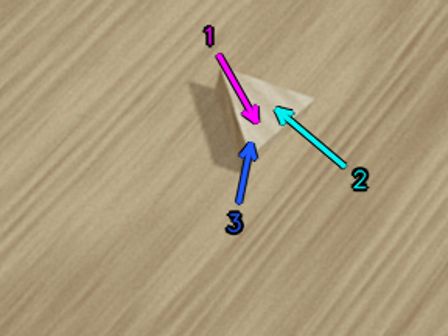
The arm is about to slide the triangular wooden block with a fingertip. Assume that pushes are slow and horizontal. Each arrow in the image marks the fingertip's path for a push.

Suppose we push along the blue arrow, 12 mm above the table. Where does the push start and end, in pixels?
From (238, 201) to (250, 144)

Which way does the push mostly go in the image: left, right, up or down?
up

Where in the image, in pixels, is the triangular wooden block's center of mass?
(257, 117)

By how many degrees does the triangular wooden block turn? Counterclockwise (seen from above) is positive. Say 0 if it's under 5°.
0
